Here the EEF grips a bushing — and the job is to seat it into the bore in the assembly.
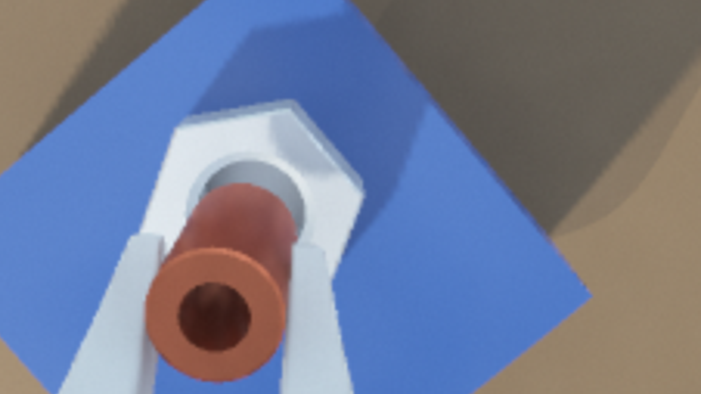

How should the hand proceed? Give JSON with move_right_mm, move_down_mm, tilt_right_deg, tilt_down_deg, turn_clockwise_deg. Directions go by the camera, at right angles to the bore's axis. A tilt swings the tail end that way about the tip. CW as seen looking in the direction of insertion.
{"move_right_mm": 0.2, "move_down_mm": -0.3, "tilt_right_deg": -1, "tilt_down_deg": 0, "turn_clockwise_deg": 0}
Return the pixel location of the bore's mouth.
(250, 215)
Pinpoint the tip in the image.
(241, 237)
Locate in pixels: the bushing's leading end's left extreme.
(186, 236)
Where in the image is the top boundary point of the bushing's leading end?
(240, 183)
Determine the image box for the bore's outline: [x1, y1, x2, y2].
[195, 161, 305, 268]
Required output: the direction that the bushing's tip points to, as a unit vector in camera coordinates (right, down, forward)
[-0.01, -0.01, 1.00]
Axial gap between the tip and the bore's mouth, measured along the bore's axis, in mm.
Unclear from nearly end-on: probably 2 to 18 mm. A side view would settle it.
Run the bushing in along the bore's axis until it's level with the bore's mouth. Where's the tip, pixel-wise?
(248, 218)
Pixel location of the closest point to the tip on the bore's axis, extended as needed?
(243, 234)
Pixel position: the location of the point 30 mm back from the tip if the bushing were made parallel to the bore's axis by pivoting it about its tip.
(211, 314)
